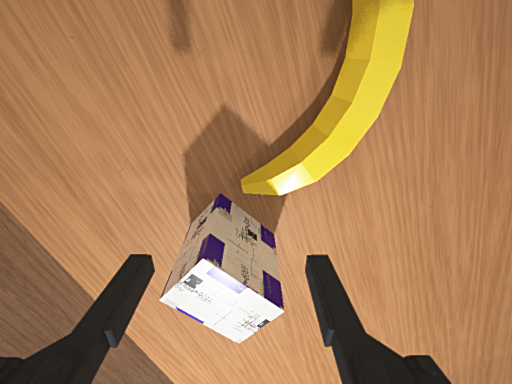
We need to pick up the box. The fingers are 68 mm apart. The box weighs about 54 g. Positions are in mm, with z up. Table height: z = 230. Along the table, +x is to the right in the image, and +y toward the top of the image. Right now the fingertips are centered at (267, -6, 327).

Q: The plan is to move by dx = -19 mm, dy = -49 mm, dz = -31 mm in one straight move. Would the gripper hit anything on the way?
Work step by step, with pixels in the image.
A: Path of the gripper's tip: (230, 262) to (208, 287)
Height above the table: 97 mm to 67 mm
After 51 mm, a finger hits the box at (267, 300).
Answer: Yes
